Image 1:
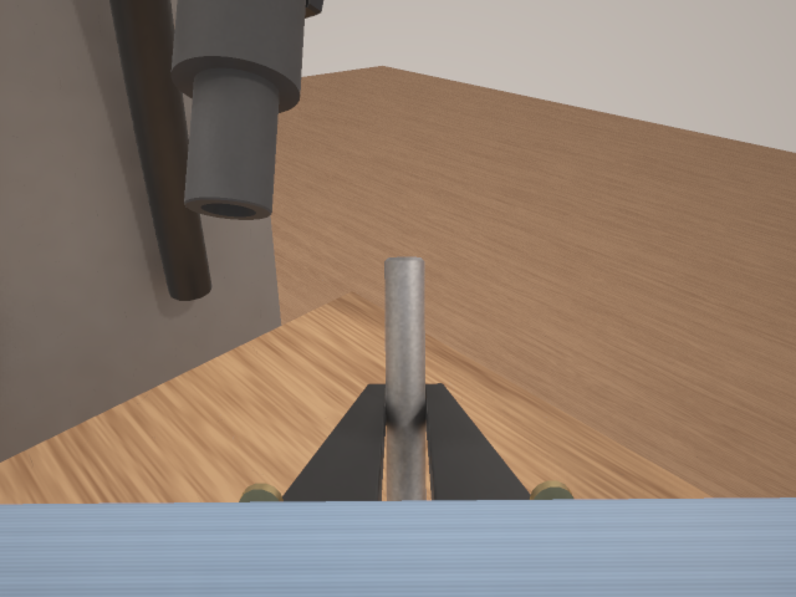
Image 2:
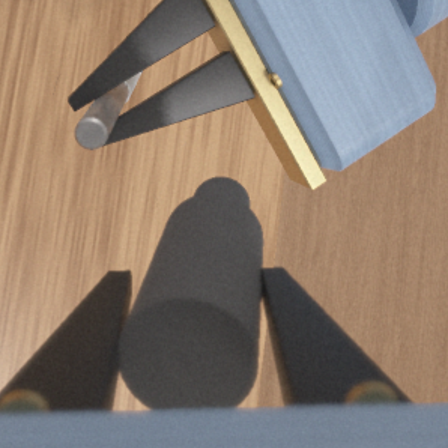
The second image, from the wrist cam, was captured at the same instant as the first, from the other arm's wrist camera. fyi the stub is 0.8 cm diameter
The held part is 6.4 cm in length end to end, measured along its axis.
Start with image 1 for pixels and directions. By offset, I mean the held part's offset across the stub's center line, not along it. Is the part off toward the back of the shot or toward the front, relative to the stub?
Toward the front

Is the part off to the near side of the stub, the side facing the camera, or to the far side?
near

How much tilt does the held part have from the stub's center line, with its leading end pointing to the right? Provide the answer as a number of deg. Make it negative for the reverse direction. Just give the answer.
-3.4

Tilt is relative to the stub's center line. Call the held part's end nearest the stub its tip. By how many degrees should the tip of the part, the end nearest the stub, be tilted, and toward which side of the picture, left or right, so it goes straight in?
3.4° to the right

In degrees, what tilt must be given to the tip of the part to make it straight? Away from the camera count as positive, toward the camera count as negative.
+6.2°

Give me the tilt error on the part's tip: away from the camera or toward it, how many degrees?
Toward the camera, 6.2°
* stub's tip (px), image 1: (404, 257)
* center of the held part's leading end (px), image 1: (229, 210)
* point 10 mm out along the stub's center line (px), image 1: (404, 207)
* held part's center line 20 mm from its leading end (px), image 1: (237, 94)
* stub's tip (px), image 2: (90, 134)
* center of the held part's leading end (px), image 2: (221, 203)
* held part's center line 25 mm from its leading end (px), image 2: (211, 247)
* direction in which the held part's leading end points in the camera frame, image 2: [0.09, -0.30, 0.95]
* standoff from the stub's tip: 7.0 mm
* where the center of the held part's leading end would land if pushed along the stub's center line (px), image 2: (220, 193)
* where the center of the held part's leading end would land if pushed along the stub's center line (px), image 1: (229, 253)

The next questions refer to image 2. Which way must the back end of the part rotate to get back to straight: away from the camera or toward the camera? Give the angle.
Toward the camera, 2.4°

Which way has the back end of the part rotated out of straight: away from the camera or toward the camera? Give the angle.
Away from the camera, 2.4°
